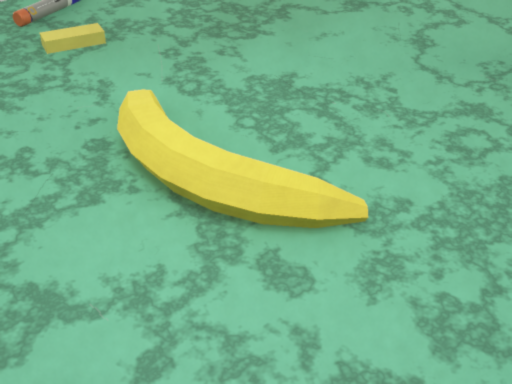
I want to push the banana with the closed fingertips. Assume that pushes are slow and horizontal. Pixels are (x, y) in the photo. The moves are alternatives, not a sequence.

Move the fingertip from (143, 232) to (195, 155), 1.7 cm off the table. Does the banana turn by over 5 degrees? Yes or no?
No

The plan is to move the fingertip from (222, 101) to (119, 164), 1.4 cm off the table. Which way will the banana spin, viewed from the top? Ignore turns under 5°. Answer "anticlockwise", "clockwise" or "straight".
anticlockwise
